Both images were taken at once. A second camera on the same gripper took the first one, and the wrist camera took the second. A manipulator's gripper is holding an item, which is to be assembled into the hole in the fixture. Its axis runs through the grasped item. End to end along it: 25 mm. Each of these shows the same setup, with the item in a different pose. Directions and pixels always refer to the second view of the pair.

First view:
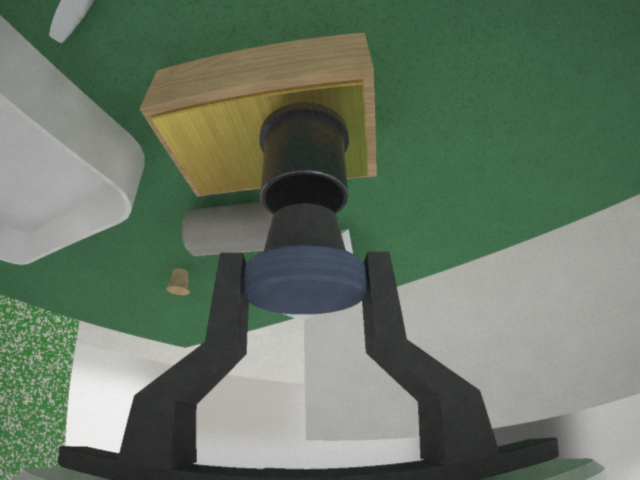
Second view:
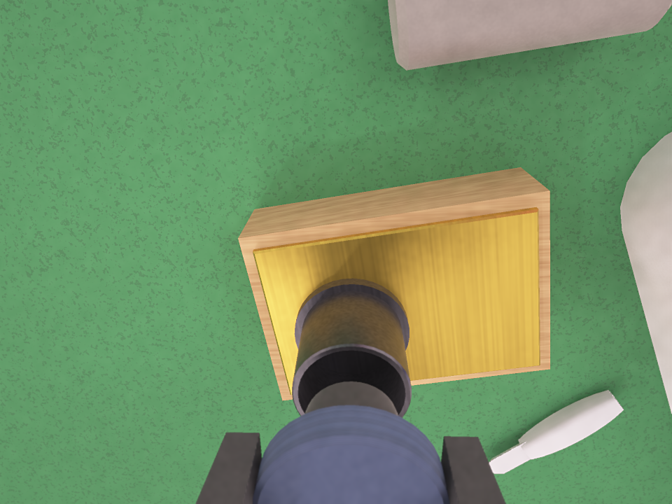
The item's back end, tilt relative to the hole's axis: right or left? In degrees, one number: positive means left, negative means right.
0
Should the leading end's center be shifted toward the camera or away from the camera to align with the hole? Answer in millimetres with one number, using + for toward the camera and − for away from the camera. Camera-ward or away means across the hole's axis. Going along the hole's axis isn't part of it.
0.0
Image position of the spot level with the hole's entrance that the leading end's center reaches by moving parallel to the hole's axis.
(351, 395)
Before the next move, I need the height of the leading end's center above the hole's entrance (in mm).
7.8

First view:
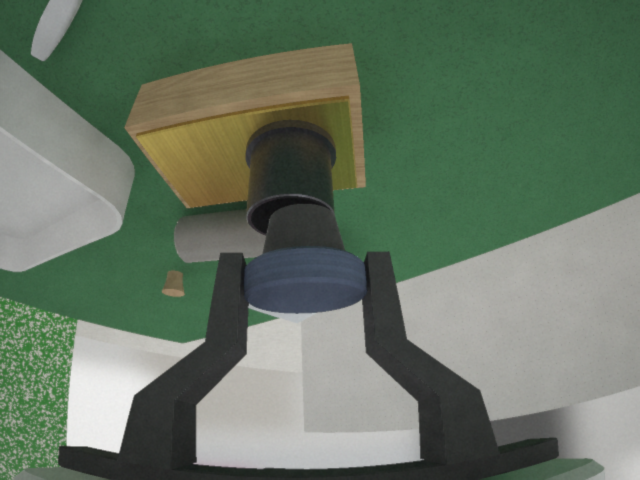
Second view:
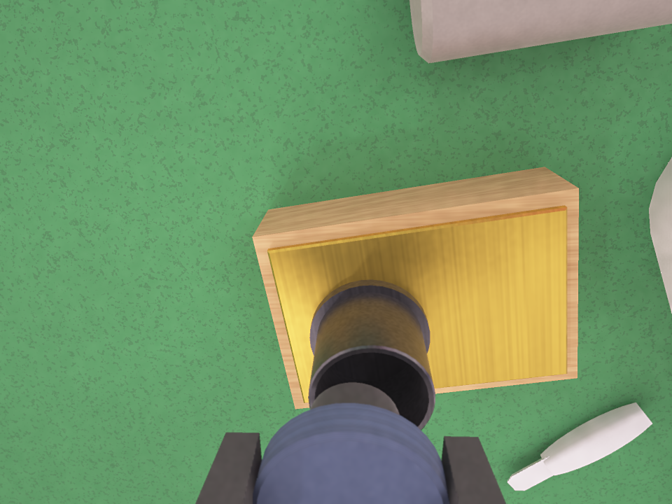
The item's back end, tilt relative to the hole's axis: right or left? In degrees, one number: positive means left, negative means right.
1
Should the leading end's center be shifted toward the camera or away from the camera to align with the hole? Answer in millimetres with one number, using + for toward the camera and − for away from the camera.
3.6
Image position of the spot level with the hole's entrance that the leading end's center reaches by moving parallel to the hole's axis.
(354, 413)
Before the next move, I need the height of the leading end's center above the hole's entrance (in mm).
2.3

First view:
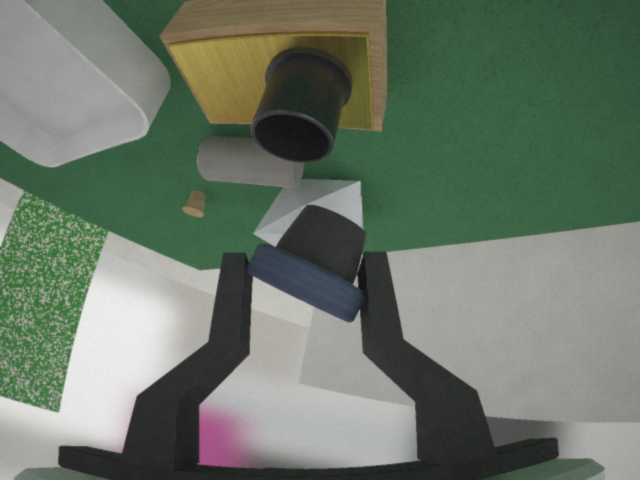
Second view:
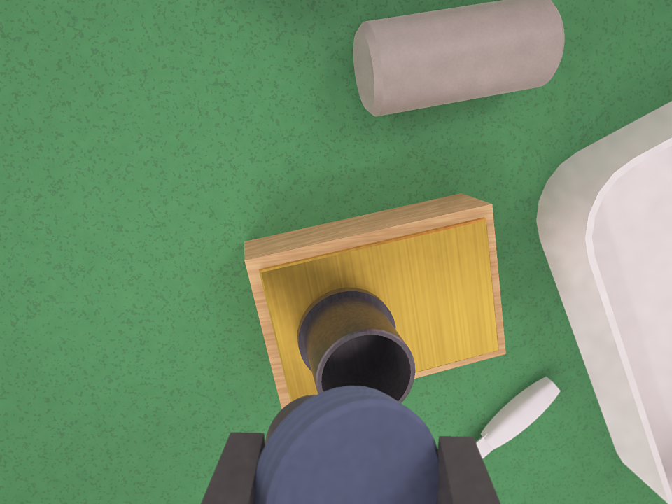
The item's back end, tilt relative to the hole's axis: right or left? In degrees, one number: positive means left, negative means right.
-17
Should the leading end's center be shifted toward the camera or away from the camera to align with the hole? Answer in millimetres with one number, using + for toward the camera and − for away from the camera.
-6.3
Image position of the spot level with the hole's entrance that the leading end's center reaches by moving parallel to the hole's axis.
(296, 380)
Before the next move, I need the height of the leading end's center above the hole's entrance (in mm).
25.0

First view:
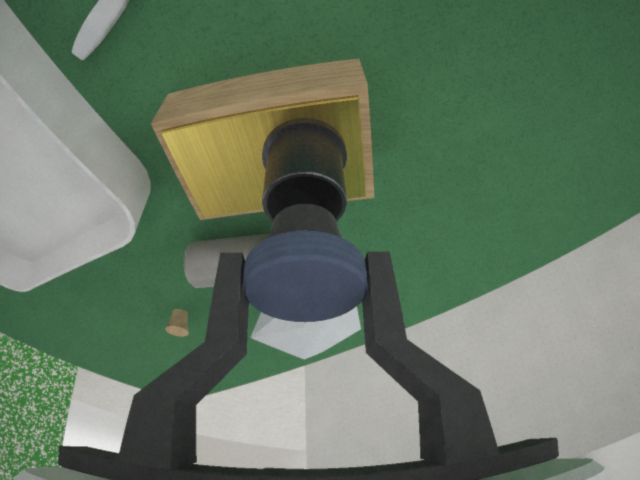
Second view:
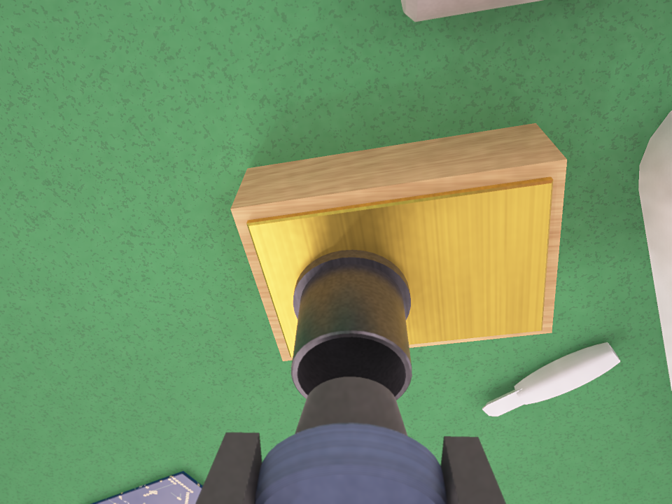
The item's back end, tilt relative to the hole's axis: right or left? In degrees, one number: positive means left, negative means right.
0
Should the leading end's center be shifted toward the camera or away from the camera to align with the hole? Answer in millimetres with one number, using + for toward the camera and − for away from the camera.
-0.2
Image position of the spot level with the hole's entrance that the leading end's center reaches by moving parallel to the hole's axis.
(351, 375)
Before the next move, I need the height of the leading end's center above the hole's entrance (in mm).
9.0
